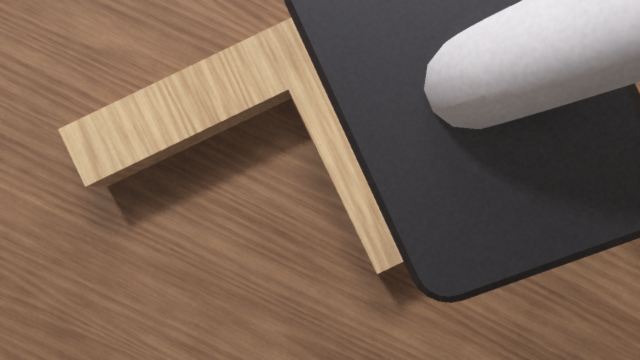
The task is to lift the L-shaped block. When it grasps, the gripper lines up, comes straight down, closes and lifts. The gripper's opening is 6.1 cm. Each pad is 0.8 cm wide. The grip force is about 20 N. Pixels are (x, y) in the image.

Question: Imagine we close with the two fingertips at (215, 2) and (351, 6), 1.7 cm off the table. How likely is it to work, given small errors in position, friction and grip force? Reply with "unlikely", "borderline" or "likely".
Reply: unlikely
